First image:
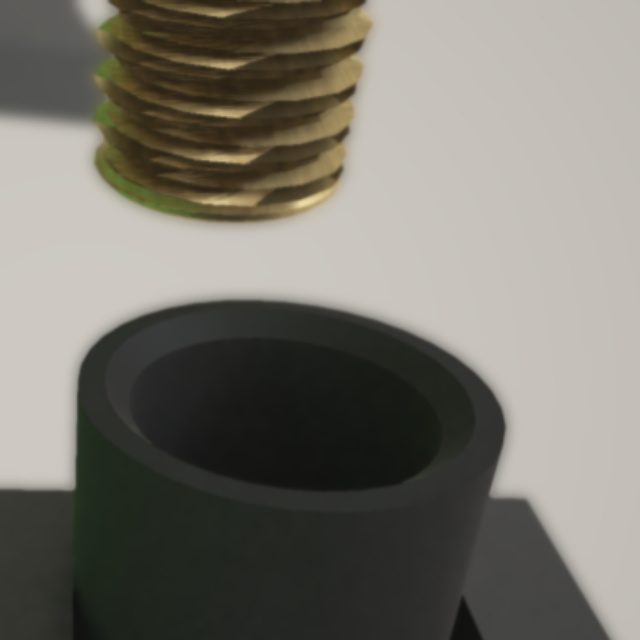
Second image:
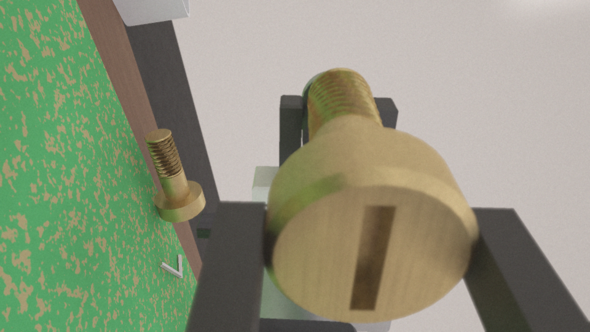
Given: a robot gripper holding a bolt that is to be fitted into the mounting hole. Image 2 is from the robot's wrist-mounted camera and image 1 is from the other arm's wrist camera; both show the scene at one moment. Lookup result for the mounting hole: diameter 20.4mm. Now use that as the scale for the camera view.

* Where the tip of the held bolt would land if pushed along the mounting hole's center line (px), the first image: (207, 268)
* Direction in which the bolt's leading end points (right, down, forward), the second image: [0.01, -0.56, 0.83]
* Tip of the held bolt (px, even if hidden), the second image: (338, 96)
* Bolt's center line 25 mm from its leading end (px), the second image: (346, 135)
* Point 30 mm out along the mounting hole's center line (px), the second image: (350, 185)
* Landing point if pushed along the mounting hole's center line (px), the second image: (336, 88)
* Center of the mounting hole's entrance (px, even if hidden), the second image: (341, 142)
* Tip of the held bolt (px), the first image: (216, 172)

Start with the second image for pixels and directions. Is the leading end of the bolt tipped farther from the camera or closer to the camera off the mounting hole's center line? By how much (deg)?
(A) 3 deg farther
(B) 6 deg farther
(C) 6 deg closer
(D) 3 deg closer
C

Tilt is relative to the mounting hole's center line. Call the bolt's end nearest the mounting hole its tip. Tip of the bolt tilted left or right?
Right

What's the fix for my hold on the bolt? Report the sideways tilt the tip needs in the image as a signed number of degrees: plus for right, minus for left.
-2°
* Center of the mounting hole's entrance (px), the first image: (285, 385)
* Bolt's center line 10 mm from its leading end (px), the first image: (230, 43)

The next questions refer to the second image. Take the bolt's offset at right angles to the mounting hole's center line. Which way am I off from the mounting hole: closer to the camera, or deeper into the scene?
Closer to the camera.

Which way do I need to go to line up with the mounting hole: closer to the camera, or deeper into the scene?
Deeper into the scene.

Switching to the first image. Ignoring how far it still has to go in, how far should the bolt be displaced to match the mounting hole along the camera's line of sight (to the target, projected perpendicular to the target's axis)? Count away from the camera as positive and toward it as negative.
-18.6 mm

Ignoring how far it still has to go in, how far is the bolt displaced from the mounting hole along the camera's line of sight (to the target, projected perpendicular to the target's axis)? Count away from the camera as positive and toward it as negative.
+18.6 mm
